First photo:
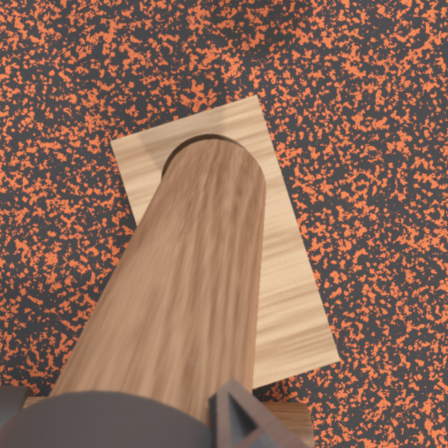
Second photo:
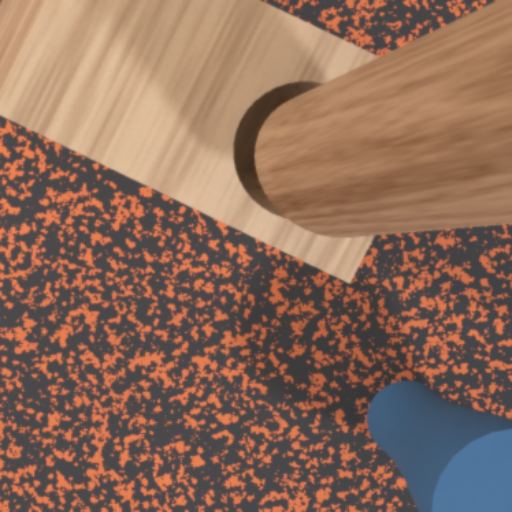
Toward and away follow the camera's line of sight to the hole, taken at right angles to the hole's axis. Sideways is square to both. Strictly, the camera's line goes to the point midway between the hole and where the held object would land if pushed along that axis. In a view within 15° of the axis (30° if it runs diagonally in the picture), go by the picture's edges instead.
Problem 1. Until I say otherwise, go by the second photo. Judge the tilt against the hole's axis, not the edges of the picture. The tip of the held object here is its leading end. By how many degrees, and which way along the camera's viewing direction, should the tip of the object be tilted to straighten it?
12° toward the camera
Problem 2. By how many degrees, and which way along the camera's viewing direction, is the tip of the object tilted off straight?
12° away from the camera
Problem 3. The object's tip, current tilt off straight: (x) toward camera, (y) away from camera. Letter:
y
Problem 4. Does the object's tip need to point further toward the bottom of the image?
No
